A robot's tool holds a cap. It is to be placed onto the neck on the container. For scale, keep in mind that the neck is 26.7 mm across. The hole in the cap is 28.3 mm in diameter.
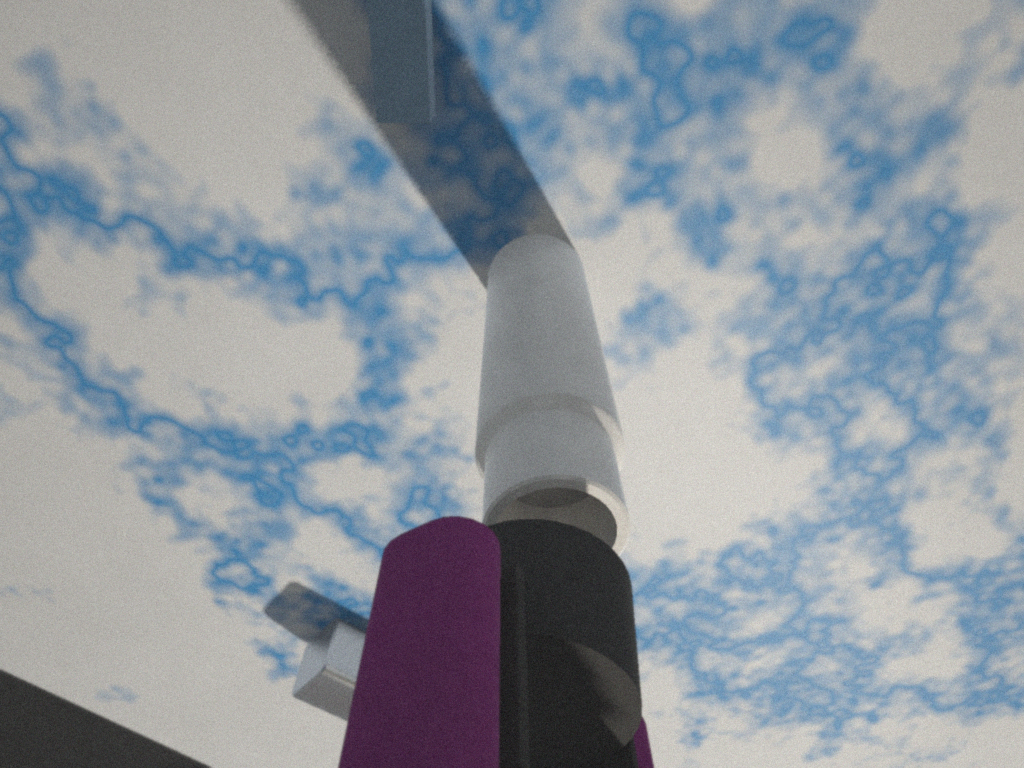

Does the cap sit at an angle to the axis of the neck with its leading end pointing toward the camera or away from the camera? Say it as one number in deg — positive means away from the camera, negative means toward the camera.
1
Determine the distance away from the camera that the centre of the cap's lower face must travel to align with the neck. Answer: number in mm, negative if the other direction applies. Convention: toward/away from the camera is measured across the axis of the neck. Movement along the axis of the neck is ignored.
-2.3
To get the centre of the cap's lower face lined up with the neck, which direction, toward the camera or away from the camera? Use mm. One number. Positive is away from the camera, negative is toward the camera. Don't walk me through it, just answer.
-2.3
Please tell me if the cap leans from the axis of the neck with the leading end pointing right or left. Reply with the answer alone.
right
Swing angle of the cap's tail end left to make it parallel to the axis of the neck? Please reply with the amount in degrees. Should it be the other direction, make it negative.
-5
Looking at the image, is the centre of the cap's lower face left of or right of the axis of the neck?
left
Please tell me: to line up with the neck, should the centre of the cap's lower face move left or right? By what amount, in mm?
right, 3.9 mm
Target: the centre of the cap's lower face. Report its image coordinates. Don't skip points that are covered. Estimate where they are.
(536, 588)
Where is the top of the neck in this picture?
(555, 534)
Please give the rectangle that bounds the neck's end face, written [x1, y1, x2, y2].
[484, 479, 627, 583]
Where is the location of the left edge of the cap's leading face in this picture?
(443, 586)
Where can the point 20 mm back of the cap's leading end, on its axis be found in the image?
(528, 697)
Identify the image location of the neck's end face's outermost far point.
(558, 583)
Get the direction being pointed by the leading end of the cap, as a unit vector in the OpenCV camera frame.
[0.08, -0.52, 0.85]
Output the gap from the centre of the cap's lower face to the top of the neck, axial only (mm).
10.0 mm
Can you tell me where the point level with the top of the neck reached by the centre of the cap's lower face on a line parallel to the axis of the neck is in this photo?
(534, 544)
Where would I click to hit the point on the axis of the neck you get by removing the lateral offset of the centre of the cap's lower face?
(559, 577)
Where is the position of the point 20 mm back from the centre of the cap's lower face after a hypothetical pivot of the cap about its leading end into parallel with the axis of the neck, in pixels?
(540, 699)
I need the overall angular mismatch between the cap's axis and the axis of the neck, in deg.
5°
